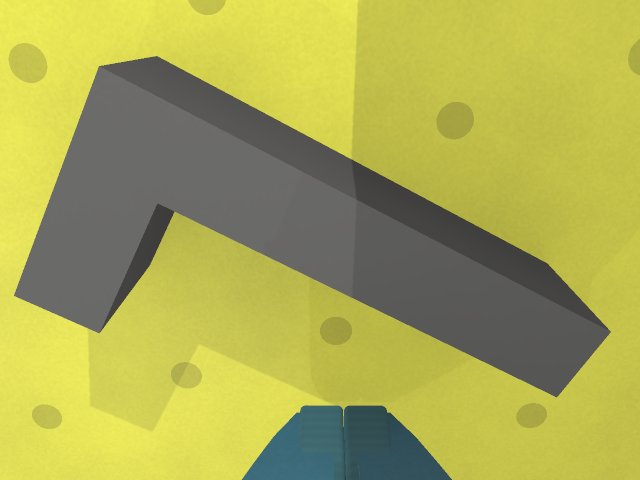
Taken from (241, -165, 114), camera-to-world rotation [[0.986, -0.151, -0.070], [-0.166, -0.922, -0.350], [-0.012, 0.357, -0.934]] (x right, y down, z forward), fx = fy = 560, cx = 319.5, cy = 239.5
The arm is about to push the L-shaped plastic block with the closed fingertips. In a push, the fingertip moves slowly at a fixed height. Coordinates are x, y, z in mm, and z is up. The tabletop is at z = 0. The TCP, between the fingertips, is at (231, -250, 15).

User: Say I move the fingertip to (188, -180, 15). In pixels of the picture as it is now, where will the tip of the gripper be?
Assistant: (51, 167)

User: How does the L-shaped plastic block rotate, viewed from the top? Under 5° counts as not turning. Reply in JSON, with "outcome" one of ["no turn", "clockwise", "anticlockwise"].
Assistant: {"outcome": "clockwise"}

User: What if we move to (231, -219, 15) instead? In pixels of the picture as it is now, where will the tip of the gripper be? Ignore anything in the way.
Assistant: (320, 319)

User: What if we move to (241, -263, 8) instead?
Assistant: (391, 461)

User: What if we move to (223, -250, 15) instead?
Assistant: (306, 445)
